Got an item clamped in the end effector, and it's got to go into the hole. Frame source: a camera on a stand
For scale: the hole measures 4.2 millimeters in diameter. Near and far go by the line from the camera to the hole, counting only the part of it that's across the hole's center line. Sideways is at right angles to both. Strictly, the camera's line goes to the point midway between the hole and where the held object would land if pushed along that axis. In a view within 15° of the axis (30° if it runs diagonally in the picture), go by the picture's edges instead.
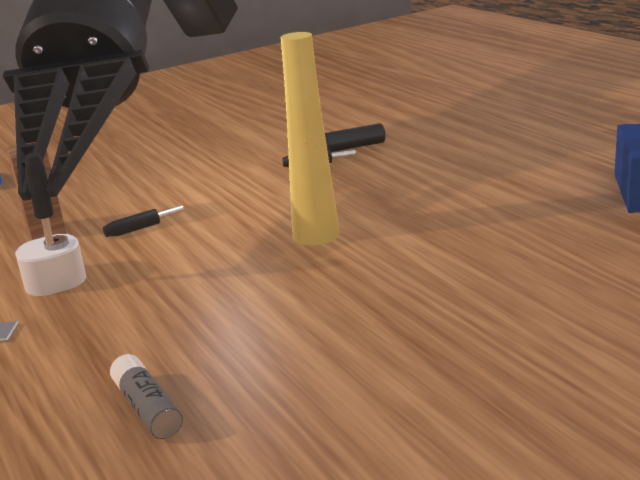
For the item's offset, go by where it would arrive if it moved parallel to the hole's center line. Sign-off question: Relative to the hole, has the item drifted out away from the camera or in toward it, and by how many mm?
In toward the camera, 8.6 mm
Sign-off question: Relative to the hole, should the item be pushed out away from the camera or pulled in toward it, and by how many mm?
Out away from the camera, 8.6 mm
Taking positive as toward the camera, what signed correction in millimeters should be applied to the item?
-8.6 mm
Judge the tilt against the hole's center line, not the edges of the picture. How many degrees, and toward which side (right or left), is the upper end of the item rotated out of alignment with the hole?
2° to the right
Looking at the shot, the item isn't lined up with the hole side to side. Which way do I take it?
Right
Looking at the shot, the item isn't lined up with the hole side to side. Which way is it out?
Left
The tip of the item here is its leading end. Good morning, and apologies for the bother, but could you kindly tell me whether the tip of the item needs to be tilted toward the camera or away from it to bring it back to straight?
Toward
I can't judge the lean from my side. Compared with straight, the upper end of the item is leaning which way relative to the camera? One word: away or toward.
toward
